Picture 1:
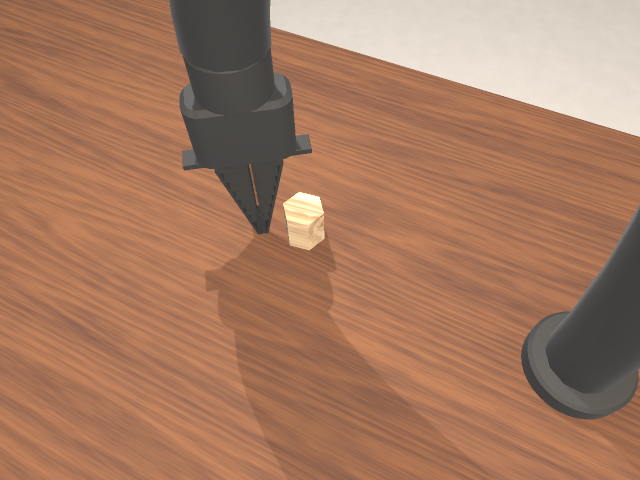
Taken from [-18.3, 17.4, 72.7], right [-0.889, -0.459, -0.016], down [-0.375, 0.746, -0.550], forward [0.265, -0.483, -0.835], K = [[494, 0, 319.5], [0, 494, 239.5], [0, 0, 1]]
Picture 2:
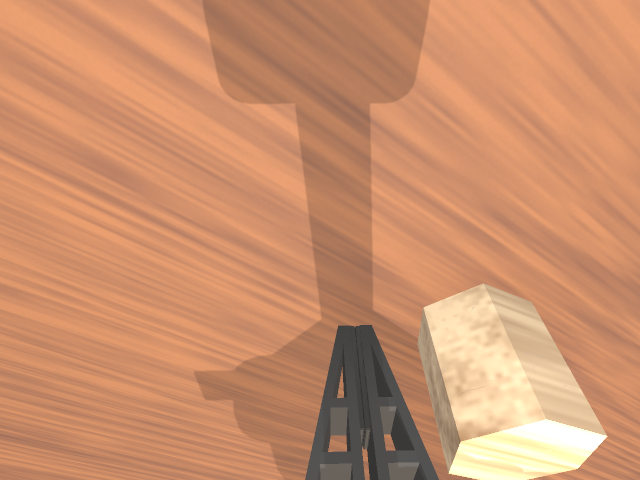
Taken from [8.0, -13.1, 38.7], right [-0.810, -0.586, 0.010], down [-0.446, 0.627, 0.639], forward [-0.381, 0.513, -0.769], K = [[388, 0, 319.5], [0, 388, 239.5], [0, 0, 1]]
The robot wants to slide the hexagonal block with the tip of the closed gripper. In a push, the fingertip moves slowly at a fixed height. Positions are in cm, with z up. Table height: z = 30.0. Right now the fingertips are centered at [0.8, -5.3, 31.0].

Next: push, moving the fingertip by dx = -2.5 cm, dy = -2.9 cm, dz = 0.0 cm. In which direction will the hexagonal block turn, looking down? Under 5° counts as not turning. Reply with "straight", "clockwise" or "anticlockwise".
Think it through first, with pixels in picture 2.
The push goes from [354, 336] to [473, 318].
In picture 2, it goes mostly right.
The center of mass is at [493, 380]. Projected to the push's height, it's at [480, 347].
The push's line passes above the center of mass.
Pushing right, above the center of mass, turns it clockwise.
Answer: clockwise

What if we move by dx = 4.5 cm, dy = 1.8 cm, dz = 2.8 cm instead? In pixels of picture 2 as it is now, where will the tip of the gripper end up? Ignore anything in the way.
[176, 404]

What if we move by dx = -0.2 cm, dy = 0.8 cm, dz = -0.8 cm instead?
[341, 331]

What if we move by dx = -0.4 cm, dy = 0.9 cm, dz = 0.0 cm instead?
[347, 353]

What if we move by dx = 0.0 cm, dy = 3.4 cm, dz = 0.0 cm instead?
[295, 383]
